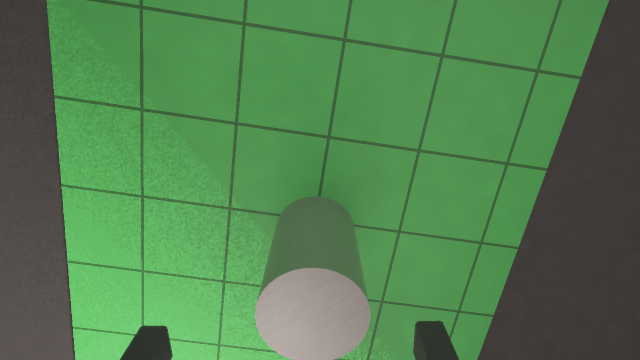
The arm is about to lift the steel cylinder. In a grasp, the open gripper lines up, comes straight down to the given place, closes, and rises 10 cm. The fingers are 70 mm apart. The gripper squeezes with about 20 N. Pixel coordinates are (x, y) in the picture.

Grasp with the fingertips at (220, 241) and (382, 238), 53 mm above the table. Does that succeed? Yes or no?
No
